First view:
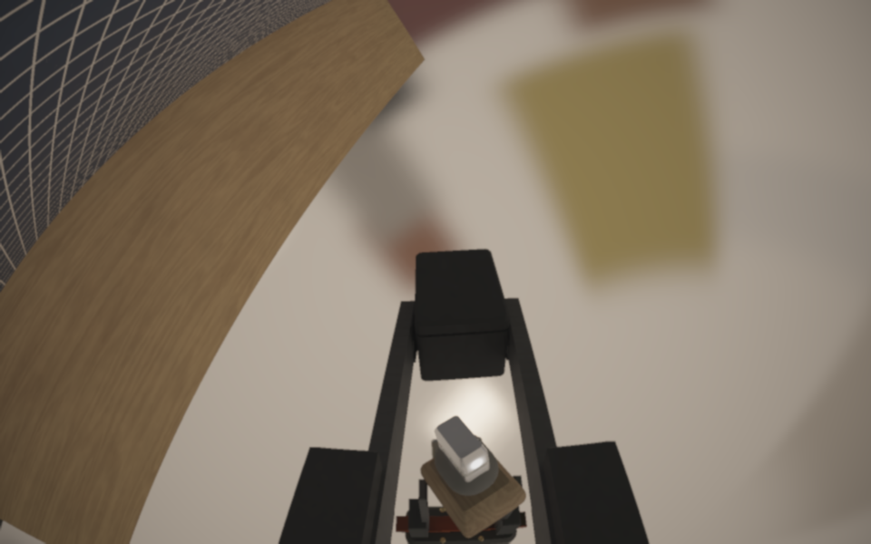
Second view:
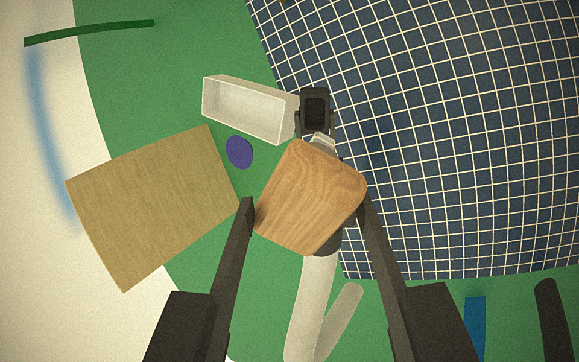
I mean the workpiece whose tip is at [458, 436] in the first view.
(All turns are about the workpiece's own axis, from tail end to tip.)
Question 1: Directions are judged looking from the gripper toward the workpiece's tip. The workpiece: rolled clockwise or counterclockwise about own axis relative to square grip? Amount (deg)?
30 degrees clockwise
